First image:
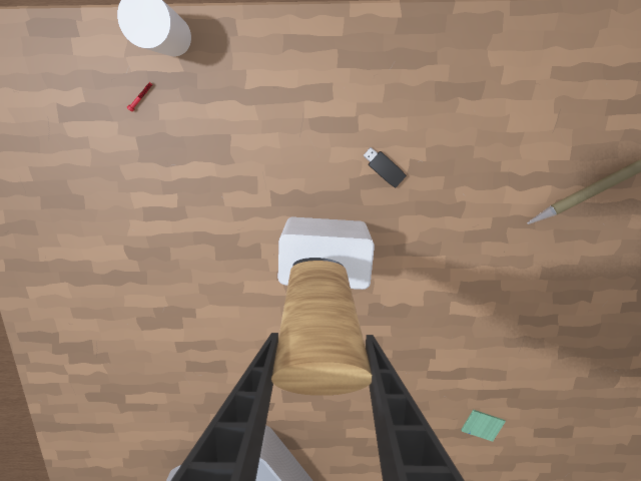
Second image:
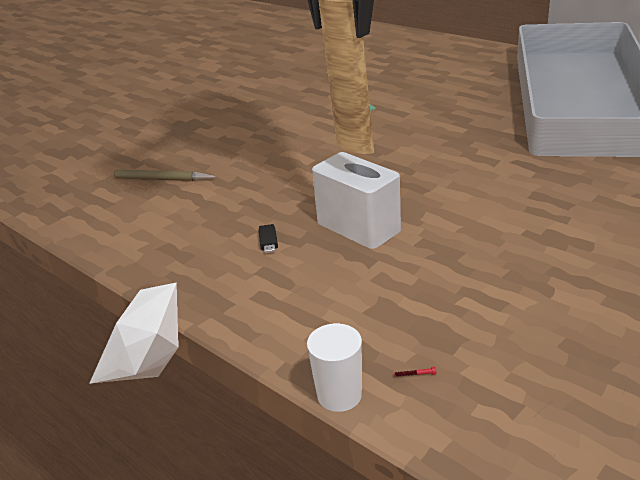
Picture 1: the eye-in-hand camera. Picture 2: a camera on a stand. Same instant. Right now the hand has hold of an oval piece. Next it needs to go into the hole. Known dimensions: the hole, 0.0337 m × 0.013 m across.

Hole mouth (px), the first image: (318, 267)
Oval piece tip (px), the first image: (318, 270)
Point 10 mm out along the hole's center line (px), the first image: (318, 272)
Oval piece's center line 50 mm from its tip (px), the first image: (319, 307)
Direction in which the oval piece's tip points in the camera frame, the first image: [-0.03, -0.27, 0.96]
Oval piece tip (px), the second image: (355, 147)
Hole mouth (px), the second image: (362, 170)
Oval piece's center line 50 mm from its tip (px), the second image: (347, 80)
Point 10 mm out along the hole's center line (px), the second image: (361, 158)
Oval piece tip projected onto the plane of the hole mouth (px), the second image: (356, 173)
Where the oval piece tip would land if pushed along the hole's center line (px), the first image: (319, 258)

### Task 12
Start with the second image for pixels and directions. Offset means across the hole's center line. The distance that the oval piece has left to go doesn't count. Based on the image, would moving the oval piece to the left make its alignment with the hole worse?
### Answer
Yes

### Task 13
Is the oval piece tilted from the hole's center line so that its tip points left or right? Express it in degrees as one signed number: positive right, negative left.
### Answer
2

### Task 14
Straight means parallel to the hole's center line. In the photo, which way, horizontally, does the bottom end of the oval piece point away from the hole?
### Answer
Right

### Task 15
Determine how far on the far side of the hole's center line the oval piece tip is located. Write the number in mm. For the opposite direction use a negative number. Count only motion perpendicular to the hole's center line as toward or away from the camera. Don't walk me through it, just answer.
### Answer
-4.0

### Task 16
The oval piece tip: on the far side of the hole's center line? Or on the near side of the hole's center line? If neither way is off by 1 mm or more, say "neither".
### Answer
Near side
